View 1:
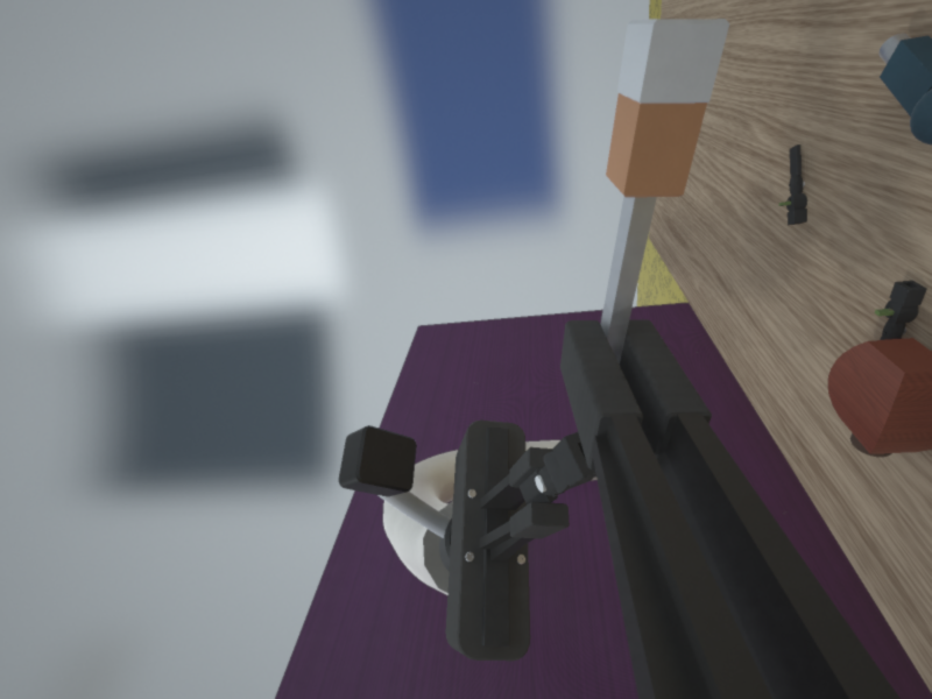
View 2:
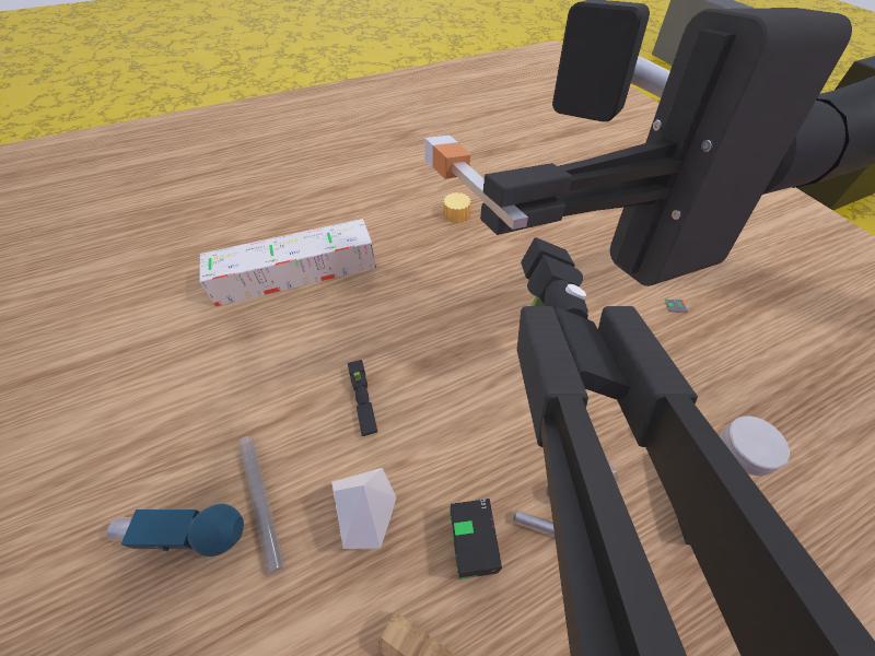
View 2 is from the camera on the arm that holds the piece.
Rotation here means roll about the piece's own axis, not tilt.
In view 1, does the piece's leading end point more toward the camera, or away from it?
Toward
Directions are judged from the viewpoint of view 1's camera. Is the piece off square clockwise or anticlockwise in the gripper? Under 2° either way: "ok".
Anticlockwise
